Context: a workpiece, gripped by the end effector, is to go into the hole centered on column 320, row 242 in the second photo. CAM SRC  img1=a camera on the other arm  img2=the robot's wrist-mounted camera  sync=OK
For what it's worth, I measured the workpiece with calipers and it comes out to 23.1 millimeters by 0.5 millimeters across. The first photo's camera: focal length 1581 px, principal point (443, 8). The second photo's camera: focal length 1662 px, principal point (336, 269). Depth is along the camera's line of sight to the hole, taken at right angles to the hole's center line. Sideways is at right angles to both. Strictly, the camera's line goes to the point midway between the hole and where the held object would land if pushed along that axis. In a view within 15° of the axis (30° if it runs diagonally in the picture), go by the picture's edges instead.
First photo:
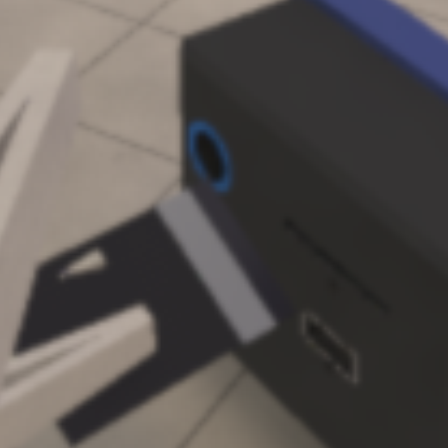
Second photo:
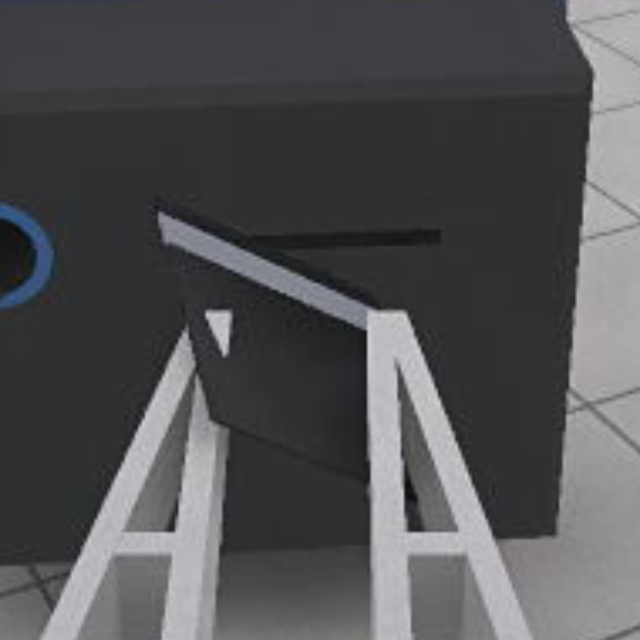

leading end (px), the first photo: (251, 245)
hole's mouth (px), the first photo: (334, 266)
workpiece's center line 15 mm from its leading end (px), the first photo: (171, 289)
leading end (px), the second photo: (266, 247)
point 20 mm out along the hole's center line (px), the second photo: (336, 351)
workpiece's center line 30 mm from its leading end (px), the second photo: (328, 412)
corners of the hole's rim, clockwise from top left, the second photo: (196, 239), (442, 230), (441, 245), (197, 255)
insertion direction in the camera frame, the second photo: [-0.08, -0.50, 0.86]
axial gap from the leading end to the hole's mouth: 11 mm
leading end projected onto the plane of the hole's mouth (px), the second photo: (261, 192)
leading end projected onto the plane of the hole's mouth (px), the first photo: (312, 215)

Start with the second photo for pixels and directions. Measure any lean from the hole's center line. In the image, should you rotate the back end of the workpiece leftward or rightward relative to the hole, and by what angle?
Leftward, 7°

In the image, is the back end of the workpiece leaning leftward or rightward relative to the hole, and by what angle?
Rightward, 7°

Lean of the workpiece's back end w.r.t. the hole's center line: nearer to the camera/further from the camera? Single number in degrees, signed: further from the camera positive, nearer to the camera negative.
-3

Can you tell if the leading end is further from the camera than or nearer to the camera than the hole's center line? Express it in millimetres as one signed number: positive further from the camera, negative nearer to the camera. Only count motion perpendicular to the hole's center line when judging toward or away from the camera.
-6

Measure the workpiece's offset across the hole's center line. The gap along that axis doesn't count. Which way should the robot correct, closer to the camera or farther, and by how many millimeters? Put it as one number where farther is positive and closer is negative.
+6 mm

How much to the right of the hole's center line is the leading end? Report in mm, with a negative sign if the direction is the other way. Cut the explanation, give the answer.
-5

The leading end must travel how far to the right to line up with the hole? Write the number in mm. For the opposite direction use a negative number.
+5

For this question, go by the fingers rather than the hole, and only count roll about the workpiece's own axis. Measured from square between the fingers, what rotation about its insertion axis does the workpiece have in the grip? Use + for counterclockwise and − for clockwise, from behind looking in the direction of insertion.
-31°

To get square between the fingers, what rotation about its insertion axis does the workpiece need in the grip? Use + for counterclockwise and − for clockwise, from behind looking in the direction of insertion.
31°

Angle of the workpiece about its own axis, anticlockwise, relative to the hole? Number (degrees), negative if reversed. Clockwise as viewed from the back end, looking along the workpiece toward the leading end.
-31

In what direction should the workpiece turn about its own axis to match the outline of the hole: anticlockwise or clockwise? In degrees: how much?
anticlockwise, 31°
